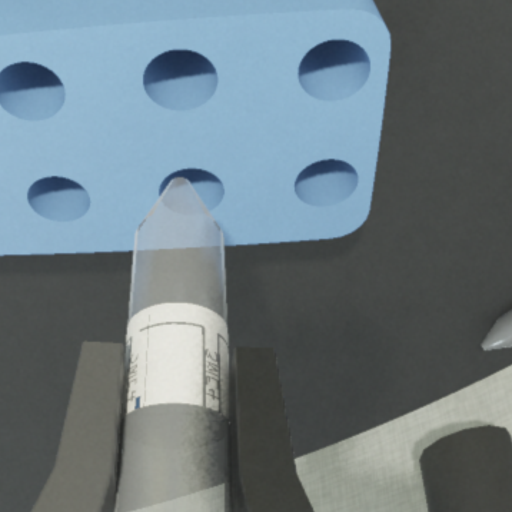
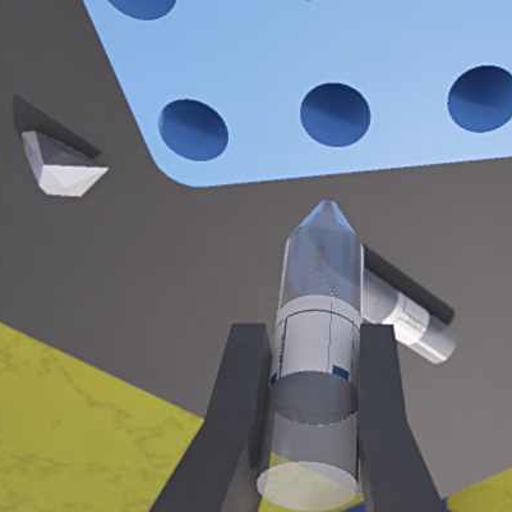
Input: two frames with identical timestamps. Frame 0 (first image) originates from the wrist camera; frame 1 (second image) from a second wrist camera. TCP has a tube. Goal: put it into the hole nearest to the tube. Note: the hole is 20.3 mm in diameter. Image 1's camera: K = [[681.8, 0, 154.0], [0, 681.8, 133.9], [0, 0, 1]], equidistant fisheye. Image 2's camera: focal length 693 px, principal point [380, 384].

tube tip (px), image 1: [180, 184]
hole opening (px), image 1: [180, 80]
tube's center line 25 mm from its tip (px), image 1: [178, 271]
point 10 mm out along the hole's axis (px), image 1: [180, 103]
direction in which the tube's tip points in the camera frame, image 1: [0.04, -0.63, 0.77]
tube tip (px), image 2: [327, 207]
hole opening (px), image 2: [335, 116]
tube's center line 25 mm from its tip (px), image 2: [322, 278]
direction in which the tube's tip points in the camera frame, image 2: [0.00, -0.80, 0.61]
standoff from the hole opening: 41 mm
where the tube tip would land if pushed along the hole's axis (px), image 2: [335, 116]
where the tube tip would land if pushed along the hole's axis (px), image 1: [179, 80]
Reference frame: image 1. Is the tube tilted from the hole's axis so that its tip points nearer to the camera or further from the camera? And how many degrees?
0°
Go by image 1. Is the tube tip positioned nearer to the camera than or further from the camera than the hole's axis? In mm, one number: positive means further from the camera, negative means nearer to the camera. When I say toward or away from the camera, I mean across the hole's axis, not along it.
0
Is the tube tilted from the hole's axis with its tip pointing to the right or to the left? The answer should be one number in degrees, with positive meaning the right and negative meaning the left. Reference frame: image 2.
-1
